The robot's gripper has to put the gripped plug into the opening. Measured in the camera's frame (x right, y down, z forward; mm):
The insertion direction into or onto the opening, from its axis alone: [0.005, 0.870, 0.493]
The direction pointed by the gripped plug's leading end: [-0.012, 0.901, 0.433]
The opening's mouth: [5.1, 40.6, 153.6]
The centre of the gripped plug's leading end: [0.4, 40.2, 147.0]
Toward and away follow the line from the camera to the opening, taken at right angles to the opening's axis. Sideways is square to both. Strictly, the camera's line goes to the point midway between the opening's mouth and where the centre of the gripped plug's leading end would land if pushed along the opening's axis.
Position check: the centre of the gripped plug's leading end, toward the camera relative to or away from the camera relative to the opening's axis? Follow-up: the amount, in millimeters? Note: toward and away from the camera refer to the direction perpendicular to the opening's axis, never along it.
toward, 5.6 mm
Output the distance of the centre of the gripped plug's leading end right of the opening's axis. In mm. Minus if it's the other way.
-4.6
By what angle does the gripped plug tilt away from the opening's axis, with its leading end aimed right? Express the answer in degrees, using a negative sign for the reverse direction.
-1
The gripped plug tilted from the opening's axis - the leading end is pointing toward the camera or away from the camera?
toward
